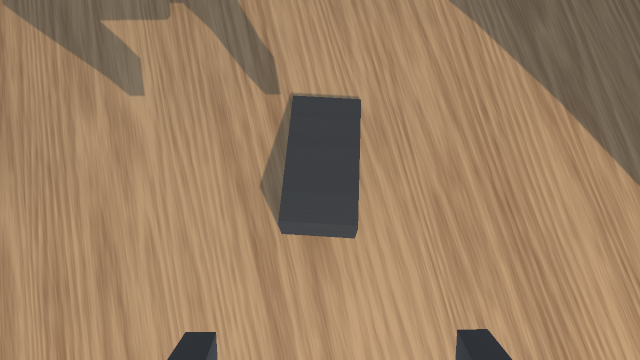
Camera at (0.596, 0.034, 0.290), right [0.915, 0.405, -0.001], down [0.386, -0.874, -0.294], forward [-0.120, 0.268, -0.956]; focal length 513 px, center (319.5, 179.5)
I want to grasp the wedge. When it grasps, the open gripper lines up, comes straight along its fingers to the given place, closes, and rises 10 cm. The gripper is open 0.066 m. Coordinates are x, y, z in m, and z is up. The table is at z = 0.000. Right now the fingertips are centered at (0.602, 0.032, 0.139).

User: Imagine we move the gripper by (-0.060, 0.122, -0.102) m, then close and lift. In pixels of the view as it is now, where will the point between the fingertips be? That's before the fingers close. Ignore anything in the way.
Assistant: (318, 86)

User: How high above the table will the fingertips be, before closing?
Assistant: 0.038 m

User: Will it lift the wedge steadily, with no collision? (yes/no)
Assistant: no

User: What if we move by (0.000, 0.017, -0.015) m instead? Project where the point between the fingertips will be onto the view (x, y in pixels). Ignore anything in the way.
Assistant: (356, 303)

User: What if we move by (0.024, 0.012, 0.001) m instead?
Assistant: (434, 353)

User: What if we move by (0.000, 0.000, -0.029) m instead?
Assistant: (334, 353)

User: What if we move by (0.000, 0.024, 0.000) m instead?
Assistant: (368, 278)

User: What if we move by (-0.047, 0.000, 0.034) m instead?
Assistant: (149, 273)
